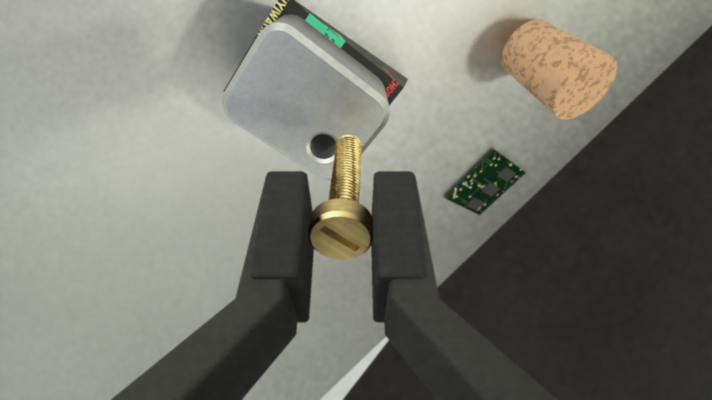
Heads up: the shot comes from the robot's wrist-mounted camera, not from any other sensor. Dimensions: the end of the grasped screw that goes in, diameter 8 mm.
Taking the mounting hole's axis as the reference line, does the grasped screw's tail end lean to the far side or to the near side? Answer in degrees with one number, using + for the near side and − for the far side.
-9
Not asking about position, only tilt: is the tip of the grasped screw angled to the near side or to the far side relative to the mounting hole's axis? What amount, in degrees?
Near side, 9 deg
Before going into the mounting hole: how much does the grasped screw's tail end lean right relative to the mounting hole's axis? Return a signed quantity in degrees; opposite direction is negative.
-1
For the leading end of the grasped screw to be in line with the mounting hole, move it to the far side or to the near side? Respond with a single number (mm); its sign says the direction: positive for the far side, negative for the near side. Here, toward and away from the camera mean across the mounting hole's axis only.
+7.2
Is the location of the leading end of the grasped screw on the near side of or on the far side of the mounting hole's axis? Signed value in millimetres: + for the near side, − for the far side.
+7.2
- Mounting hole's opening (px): (323,147)
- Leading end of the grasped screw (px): (349,145)
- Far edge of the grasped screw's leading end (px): (347,155)
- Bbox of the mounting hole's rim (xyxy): [309, 134, 336, 160]
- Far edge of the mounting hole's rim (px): (321,160)
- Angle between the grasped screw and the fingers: 16 deg
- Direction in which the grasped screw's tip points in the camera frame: [0.03, -0.62, 0.79]
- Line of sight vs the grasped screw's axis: 31 deg
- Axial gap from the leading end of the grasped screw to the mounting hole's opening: 12.9 mm
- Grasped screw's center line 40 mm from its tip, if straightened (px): (346,211)
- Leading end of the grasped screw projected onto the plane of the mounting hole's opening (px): (349,131)
